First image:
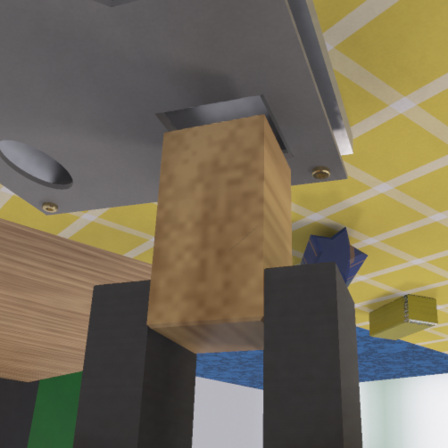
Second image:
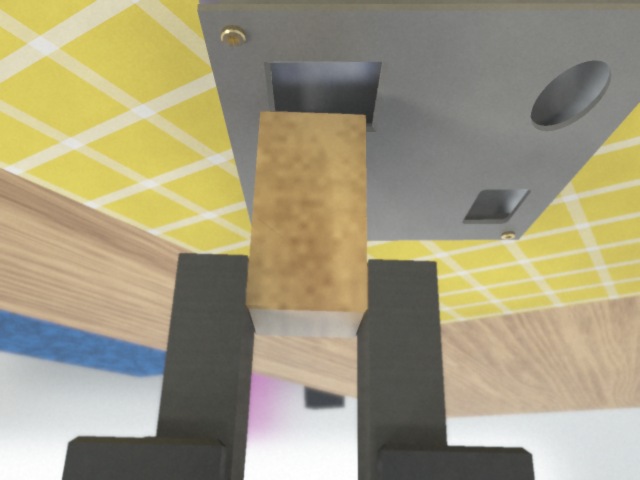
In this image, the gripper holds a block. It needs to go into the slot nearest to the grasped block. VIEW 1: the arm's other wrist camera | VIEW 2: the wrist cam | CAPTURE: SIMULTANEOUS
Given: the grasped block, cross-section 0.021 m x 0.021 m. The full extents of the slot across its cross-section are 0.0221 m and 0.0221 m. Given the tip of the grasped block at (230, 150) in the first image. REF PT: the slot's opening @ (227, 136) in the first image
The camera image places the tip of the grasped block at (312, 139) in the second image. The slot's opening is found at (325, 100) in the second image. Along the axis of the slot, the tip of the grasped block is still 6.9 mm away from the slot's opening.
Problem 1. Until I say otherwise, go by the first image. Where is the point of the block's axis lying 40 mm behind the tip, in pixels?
(224, 334)
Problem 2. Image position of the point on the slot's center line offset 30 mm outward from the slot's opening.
(218, 260)
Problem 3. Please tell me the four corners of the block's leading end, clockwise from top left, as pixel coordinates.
(167, 131), (262, 114), (287, 167), (204, 180)
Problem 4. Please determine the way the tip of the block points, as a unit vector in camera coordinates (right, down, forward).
[0.02, -0.92, 0.38]
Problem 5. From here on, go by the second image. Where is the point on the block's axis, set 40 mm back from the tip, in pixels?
(306, 320)
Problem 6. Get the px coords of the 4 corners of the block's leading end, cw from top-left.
(263, 110), (362, 114), (354, 164), (268, 161)
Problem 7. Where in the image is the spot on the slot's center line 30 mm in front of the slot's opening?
(327, 228)
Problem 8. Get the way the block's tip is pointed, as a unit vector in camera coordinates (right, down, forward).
[0.02, -0.92, 0.38]
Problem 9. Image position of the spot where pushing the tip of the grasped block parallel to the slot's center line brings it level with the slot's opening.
(311, 113)
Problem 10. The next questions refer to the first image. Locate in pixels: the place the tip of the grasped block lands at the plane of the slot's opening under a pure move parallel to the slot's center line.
(232, 122)
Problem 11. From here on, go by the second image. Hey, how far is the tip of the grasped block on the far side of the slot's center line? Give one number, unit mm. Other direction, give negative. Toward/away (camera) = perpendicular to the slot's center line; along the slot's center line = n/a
4.6
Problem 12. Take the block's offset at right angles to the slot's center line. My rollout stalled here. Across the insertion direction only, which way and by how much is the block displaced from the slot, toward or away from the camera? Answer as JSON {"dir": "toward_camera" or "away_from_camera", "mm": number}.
{"dir": "away_from_camera", "mm": 4.6}
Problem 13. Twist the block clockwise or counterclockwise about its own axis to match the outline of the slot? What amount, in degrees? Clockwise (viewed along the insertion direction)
counterclockwise, 1°
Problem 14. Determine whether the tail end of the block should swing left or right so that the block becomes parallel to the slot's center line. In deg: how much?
right, 2°
